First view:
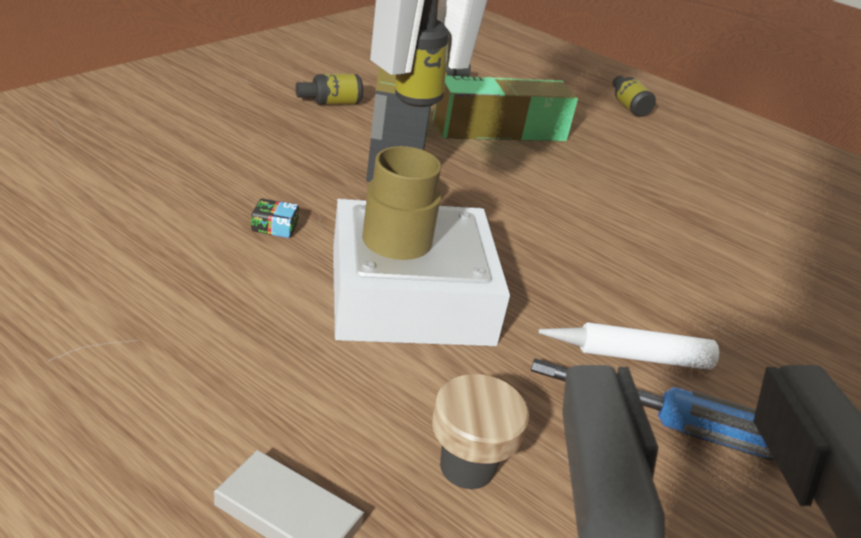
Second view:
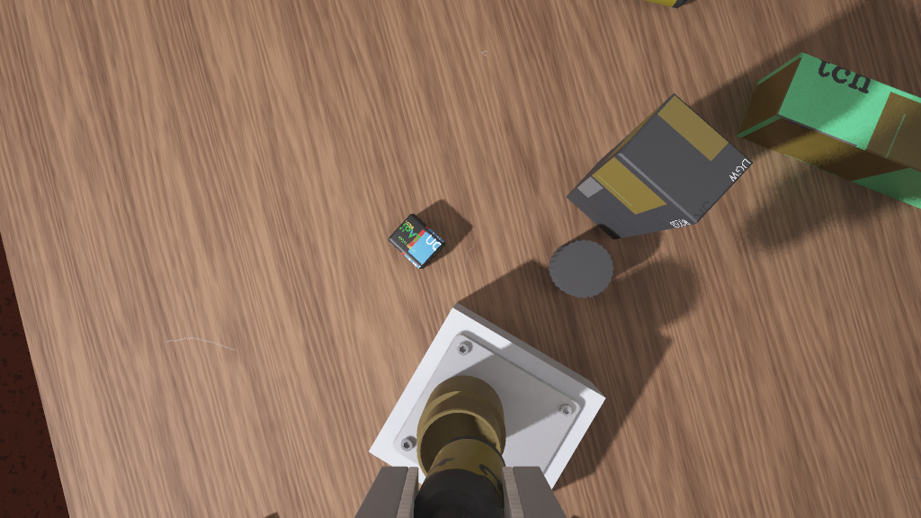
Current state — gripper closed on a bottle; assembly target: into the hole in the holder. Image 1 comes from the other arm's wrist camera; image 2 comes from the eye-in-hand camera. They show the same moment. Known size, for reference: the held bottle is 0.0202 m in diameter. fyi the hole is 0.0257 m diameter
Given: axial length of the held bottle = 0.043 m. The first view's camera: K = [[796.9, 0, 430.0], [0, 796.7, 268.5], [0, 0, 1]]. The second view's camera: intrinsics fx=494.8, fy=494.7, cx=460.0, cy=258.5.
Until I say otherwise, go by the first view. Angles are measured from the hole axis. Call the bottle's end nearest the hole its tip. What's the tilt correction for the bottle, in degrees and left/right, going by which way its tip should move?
4° left
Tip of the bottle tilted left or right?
Right
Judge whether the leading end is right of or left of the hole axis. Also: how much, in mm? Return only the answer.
0.5 mm right
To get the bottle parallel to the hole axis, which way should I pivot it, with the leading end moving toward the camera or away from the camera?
Toward
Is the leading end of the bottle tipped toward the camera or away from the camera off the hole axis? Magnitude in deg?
2° away
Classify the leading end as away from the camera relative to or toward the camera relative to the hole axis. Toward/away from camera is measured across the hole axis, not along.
Away
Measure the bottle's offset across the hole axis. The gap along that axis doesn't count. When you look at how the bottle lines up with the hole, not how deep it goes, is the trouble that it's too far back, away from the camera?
Yes
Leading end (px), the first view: (419, 98)
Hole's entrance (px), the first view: (408, 161)
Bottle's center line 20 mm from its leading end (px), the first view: (422, 52)
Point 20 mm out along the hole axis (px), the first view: (414, 118)
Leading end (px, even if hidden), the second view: (470, 470)
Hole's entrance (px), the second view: (458, 451)
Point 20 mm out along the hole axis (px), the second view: (455, 477)
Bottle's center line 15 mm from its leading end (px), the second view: (463, 494)
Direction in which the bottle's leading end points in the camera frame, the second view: [0.14, 0.03, 0.99]
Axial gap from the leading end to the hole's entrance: 26.4 mm
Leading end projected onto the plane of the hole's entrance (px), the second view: (473, 436)
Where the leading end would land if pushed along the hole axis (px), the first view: (410, 154)
